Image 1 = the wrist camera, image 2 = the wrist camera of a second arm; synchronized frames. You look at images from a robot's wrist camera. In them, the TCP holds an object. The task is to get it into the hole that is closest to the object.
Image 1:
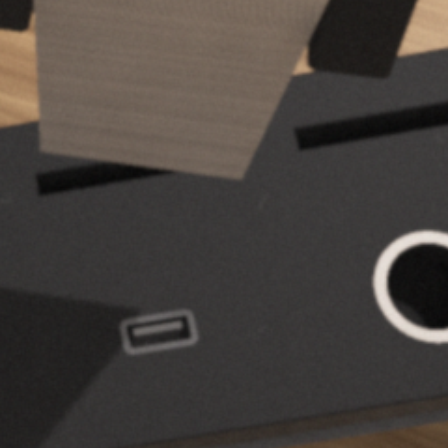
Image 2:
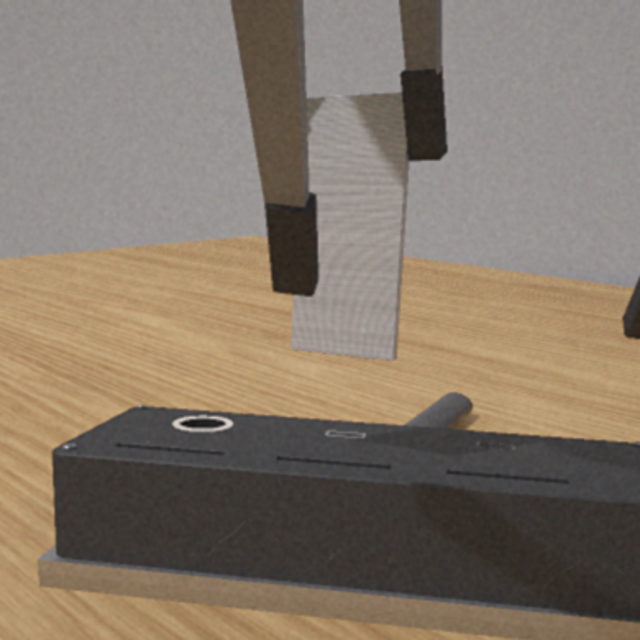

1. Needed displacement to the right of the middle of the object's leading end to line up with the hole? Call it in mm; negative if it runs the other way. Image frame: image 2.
-1.3
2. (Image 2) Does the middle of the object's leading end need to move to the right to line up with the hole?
No
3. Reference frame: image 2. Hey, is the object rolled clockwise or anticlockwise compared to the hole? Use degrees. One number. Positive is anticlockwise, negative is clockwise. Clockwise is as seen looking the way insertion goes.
-19.0
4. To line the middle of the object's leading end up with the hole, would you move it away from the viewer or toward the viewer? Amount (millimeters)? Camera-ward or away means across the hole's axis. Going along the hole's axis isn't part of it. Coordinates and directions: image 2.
Toward, 8.0 mm
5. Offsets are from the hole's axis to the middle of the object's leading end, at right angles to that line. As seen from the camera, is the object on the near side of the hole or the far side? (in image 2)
far
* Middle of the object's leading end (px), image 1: [141, 156]
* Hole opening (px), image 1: [124, 169]
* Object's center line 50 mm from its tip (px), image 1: [163, 44]
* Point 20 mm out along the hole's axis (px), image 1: [129, 138]
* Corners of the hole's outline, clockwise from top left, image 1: [35, 174], [210, 144], [215, 164], [39, 195]
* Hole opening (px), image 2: [333, 462]
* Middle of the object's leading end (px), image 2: [342, 354]
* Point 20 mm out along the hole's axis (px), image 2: [336, 400]
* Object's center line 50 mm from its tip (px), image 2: [350, 192]
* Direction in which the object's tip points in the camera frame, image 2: [-0.04, 0.98, 0.20]
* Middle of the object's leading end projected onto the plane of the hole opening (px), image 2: [337, 454]
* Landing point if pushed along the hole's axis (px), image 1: [130, 207]
